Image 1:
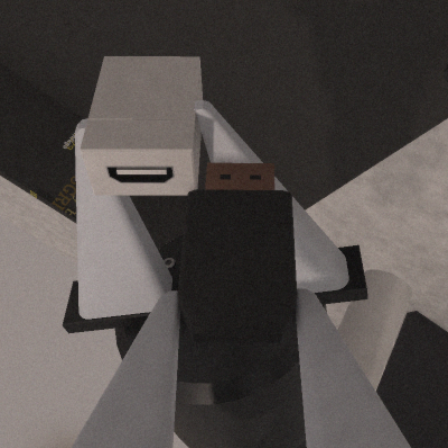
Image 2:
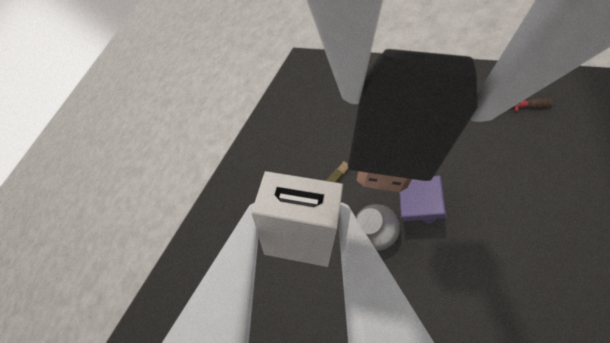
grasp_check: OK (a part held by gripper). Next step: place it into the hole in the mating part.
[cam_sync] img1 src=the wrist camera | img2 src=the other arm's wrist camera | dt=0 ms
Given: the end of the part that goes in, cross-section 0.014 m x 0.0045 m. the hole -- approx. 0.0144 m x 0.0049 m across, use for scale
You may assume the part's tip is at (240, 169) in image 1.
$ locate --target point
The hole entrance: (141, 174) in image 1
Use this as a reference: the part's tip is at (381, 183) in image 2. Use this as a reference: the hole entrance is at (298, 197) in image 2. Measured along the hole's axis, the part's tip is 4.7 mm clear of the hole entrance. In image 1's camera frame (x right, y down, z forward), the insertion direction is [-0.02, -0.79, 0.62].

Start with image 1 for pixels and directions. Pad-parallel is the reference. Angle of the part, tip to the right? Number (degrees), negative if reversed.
2
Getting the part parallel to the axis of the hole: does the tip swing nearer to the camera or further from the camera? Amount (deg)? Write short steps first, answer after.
Tip at (240, 169)
30 mm back along its center line: (237, 290)
If it were straight, that would be at (240, 289)
The difference has a component of 1.2 px further from the camera
At about 3.08 px/mm, that's 1.2 / 3.08 = 0.4 mm
Its back end leans asin(0.4 / 30) = 1° that way, so its tip points nearer to the camera
So: Further, 1°
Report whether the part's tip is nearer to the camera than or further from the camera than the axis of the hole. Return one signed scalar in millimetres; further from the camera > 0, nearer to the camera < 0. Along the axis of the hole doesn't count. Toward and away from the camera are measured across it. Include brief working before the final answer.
Image 1: tip at (240, 169), hole at (141, 174)
Image 2: tip at (381, 183), hole at (298, 197)
Let g be the gap along the axis, d the offset away from image 1's camera, and s the offset to the right in image 1
s ≈ 21.5 mm
In image 1 it looks -4.6 mm out along the axis: 0.73 g + 0.68 d - 0.08 s = -4.6
In image 2 it looks 3.5 mm out along the axis: 0.5 g - 0.81 d - 0.3 s = 3.5
Solving: g = 4.8 mm, d = -9.3 mm
So: -9.3
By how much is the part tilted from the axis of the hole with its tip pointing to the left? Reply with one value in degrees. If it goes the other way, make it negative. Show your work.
Tip at (240, 169)
30 mm back along its center line: (237, 290)
If it were straight, that would be at (240, 289)
The difference has a component of 2.5 px to the left
At about 5.54 px/mm, that's 2.5 / 5.54 = 0.5 mm
Its back end leans asin(0.5 / 30) = 1° that way, so its tip points to the right
So: -1
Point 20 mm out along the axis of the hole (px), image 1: (130, 245)
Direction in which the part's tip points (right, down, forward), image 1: [0.00, -0.79, 0.61]
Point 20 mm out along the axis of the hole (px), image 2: (297, 154)
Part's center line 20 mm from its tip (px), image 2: (400, 135)
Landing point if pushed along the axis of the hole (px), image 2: (378, 191)
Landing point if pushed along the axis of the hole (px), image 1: (240, 154)
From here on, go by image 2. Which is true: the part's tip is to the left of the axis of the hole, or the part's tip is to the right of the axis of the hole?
Right
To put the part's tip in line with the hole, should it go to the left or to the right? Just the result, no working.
Left
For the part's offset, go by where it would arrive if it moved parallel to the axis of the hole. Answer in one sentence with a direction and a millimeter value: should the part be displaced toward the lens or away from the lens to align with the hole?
It should be displaced 7.4 mm toward the lens.
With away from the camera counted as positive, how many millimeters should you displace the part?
-7.4 mm
